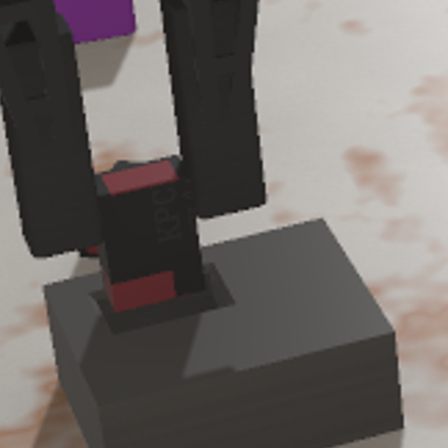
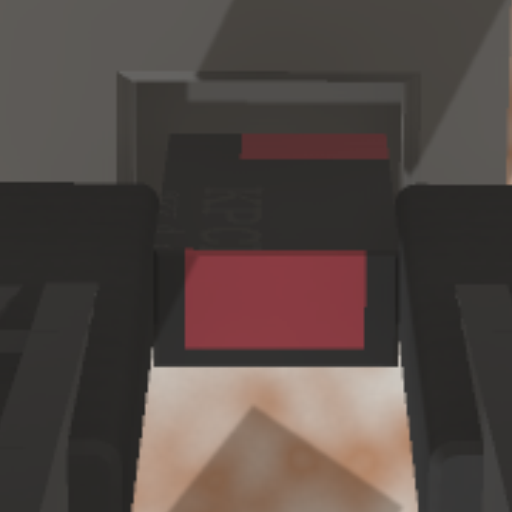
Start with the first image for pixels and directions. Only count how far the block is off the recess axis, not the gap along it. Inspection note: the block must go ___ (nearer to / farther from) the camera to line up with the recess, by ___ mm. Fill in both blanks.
Nearer to, 0.7 mm
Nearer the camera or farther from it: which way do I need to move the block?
Nearer the camera.
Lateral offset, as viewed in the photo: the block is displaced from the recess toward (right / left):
Left
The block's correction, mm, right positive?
0.8 mm
